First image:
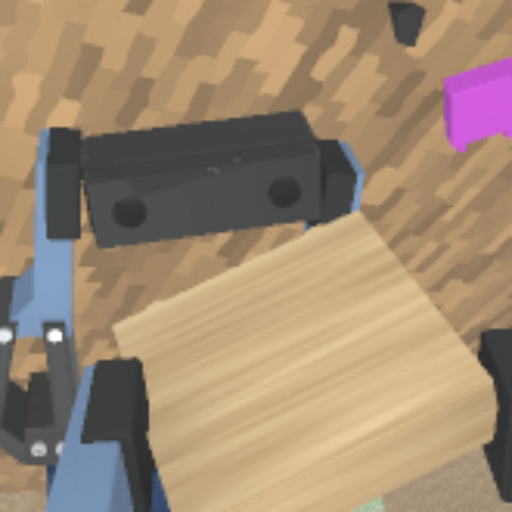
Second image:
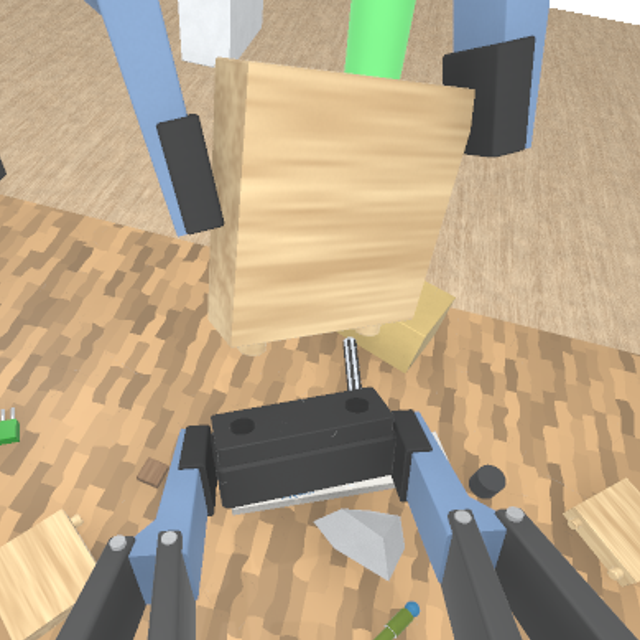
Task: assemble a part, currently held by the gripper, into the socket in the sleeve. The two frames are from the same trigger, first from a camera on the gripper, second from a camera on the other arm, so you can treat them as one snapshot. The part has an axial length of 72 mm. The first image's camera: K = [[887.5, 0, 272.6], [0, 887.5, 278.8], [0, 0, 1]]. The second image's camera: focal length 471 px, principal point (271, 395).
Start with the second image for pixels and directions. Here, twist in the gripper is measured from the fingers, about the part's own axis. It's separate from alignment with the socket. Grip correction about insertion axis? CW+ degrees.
+14°
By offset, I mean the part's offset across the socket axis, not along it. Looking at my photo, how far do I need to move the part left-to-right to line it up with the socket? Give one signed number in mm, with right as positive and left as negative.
-5 mm
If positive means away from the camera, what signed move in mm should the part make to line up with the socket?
+3 mm
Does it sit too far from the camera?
No.
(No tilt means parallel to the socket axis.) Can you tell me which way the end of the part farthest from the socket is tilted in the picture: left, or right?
Right
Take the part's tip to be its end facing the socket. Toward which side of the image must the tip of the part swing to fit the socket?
Right
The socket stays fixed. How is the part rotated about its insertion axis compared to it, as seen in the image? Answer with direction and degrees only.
counterclockwise 15 degrees
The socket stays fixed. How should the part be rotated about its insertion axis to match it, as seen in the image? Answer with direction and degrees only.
clockwise 15 degrees
